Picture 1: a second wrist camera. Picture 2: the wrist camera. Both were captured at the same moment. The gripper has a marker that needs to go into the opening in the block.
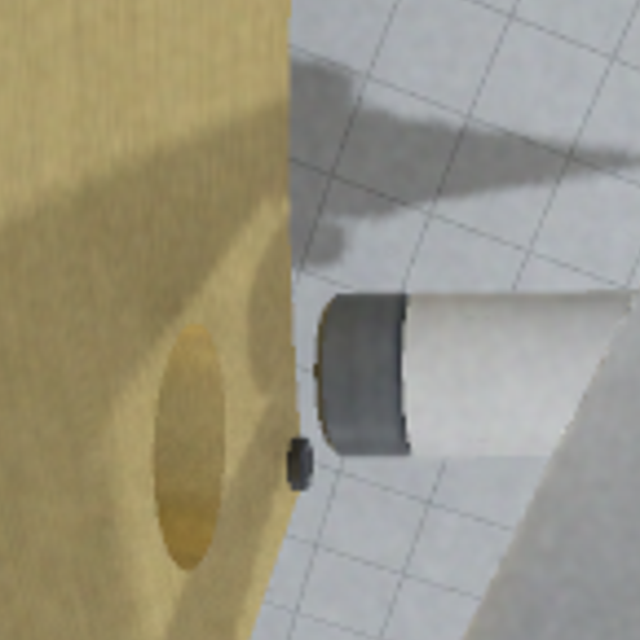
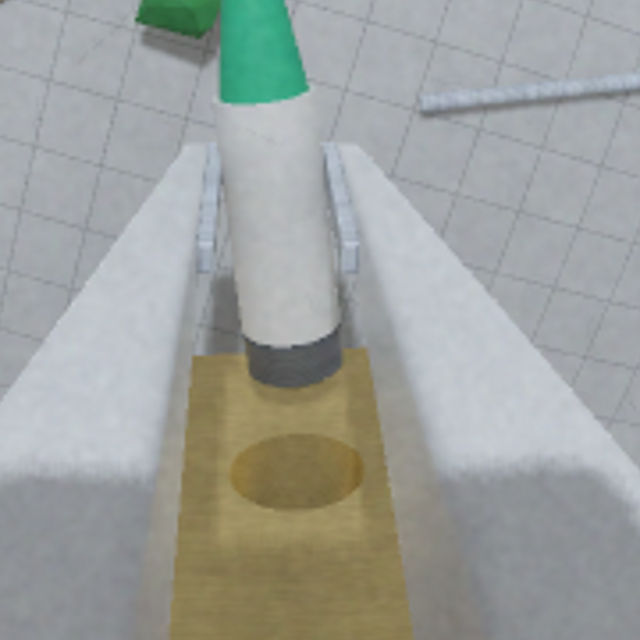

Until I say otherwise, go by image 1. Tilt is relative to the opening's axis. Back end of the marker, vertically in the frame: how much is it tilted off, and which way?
3°, up
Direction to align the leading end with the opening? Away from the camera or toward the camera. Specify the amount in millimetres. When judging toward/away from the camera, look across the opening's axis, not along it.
15.3 mm toward
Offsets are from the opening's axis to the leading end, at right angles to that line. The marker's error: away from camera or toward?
Away from the camera.
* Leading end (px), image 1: (330, 375)
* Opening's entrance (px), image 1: (192, 447)
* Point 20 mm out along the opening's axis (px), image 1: (414, 460)
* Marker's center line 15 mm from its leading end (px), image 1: (478, 374)
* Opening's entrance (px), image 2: (297, 470)
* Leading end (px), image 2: (296, 367)
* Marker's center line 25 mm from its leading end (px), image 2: (280, 232)
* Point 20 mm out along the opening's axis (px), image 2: (292, 361)
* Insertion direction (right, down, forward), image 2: [0.05, 0.97, 0.24]
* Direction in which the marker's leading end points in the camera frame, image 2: [0.12, 0.96, 0.25]
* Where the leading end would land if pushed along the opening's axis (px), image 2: (297, 414)
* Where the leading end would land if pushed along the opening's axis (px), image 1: (240, 370)
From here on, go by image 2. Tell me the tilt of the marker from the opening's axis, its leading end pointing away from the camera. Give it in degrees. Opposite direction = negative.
1
